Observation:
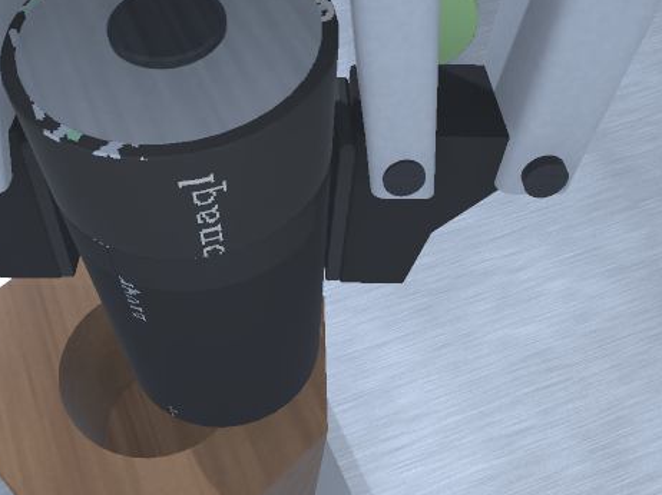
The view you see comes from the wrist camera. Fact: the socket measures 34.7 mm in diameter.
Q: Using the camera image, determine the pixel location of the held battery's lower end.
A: [224, 339]
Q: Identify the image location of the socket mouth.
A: [153, 366]
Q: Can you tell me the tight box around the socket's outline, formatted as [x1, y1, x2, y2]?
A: [59, 284, 247, 458]
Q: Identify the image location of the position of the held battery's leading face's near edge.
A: [249, 424]
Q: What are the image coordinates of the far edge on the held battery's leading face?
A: [201, 266]
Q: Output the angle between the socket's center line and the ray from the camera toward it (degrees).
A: 26.2°
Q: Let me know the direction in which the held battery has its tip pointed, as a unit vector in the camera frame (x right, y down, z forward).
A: [0.05, 0.50, 0.87]
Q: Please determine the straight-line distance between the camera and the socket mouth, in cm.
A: 12.7 cm
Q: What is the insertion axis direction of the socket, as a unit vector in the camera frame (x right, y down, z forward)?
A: [0.03, 0.45, 0.89]
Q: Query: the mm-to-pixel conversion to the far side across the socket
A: 4.9
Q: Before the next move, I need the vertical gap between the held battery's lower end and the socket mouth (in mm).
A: 7.2 mm
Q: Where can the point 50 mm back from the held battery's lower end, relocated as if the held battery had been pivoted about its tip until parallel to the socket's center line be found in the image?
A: [192, 135]
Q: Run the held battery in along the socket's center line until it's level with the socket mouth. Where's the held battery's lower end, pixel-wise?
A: [226, 357]
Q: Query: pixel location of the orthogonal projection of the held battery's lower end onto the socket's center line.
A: [146, 349]
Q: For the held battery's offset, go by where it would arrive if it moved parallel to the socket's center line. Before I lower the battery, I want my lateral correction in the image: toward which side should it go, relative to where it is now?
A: The left.
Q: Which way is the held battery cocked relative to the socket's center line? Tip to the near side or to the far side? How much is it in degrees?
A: Near side, 3.2°
